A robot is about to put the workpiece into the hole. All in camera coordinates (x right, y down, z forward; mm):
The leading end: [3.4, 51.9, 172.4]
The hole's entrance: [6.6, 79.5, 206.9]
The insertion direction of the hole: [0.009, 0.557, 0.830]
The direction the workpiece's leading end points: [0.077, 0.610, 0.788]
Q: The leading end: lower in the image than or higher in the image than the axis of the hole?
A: Higher
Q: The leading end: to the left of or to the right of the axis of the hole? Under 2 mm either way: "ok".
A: Left
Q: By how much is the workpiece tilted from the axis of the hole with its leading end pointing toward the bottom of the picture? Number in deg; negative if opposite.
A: +4
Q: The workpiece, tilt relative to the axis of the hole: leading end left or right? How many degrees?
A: 4° right
